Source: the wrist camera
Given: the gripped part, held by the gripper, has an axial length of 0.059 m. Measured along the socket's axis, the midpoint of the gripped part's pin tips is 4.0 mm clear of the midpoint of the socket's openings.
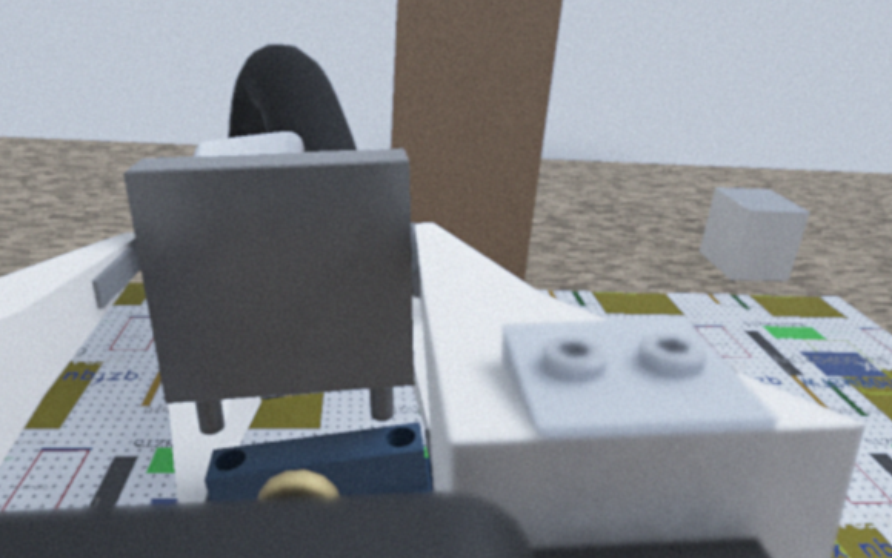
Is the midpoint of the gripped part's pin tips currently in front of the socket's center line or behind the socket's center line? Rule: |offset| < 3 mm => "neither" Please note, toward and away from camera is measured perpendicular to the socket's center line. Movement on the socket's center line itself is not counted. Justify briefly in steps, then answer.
Leading end at (298, 422), socket at (316, 448)
Gap along the axis ≈ 4.0 mm
Pushed straight in, it lands at (301, 437)
Its miss has a component of 14.3 px away from the viewer
Scale that way ≈ 2.95 px/mm
Offset = 14.3 / 2.95 = 4.8 mm
So: Behind

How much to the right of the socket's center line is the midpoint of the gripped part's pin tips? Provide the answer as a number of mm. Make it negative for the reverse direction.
-2.6

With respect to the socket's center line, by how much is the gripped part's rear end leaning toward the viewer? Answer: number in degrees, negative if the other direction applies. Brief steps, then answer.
Leading end at (298, 422)
50 mm back along its center line: (276, 204)
If it were straight, that would be at (256, 211)
The difference has a component of 4.5 px away from the viewer
At about 1.72 px/mm, that's 4.5 / 1.72 = 2.6 mm
Its rear end leans asin(2.6 / 50) = 3° that way, so its leading end points toward the viewer
So: -3

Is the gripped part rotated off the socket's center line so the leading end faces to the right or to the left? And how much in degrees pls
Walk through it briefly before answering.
Leading end at (298, 422)
50 mm back along its center line: (276, 204)
If it were straight, that would be at (256, 211)
The difference has a component of 21.6 px to the right
At about 5.38 px/mm, that's 21.6 / 5.38 = 4.0 mm
Its rear end leans asin(4.0 / 50) = 5° that way, so its leading end points to the left
So: Left, 5°

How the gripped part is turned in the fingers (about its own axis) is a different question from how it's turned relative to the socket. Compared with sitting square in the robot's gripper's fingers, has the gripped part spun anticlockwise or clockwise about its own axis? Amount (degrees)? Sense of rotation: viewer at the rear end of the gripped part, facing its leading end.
Anticlockwise, 4°

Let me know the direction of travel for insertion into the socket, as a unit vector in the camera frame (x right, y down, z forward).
[0.08, 0.90, 0.42]
